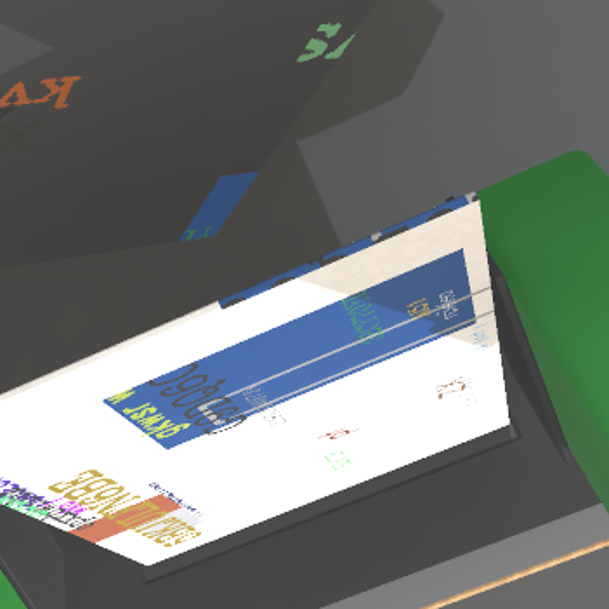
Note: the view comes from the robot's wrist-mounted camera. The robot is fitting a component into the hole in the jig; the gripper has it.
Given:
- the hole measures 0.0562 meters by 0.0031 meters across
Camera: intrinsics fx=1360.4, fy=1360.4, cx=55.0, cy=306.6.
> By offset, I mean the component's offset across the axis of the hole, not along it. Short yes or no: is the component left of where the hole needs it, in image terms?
No
